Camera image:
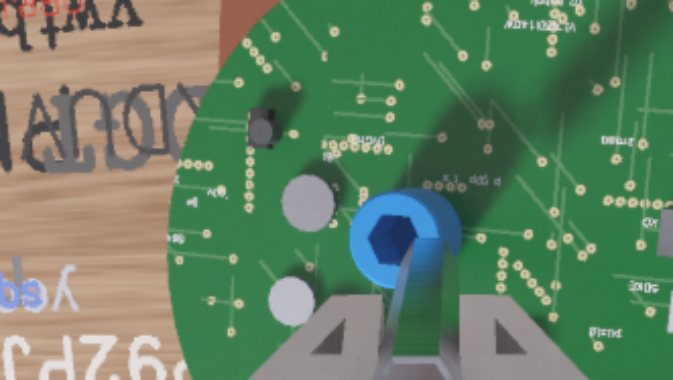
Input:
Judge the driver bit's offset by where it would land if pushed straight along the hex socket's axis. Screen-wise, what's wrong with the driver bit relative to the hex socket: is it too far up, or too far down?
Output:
It's too far down on the screen.
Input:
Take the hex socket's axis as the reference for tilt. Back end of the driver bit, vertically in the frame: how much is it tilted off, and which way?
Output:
8.0°, down
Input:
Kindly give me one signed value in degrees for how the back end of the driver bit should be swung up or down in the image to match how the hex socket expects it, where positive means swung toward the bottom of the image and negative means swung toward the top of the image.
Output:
-8.0°
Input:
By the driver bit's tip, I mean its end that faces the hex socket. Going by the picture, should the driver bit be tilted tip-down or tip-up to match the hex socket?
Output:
tip-down
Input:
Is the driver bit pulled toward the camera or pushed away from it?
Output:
pulled
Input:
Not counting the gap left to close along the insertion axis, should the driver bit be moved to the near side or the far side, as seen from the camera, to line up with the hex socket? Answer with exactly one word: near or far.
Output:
far
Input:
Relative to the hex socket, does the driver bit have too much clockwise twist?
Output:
No.
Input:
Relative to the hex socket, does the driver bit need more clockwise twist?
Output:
Yes.
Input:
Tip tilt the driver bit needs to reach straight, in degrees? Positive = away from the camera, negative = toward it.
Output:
-14.4°
